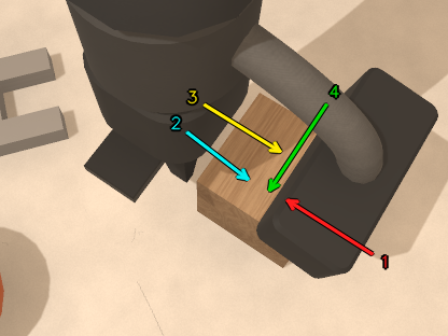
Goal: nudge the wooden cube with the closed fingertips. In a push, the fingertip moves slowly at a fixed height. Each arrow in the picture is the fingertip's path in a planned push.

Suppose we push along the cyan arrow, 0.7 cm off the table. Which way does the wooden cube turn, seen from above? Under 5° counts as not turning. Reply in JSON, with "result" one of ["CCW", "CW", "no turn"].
{"result": "no turn"}

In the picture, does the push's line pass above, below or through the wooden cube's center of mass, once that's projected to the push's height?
Through it

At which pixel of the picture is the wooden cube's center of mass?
[271, 183]

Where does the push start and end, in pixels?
From [187, 132] to [247, 178]
